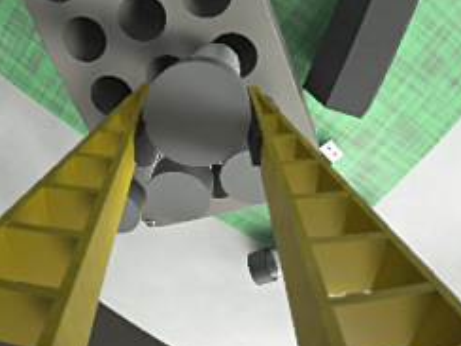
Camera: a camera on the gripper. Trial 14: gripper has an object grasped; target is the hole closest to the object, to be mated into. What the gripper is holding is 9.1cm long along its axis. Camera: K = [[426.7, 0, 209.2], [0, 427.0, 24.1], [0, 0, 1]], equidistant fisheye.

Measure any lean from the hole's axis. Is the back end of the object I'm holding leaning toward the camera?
Yes.
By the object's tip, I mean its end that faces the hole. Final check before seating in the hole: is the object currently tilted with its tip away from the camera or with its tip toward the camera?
It is tilted with its tip 15° away from the camera.
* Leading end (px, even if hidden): (215, 66)
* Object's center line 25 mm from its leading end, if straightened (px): (209, 90)
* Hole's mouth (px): (232, 56)
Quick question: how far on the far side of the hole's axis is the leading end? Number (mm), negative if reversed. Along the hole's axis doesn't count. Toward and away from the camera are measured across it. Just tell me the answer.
4
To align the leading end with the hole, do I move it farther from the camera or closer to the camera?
Closer
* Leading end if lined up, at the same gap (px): (231, 60)
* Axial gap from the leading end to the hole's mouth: 4 mm
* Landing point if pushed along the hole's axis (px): (216, 63)
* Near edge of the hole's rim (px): (236, 32)
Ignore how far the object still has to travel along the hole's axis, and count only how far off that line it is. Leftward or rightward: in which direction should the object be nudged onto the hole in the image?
Rightward
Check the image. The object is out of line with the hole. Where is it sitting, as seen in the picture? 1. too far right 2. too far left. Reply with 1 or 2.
2
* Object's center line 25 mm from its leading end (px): (212, 75)
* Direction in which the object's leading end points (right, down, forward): [0.06, -0.03, 1.00]
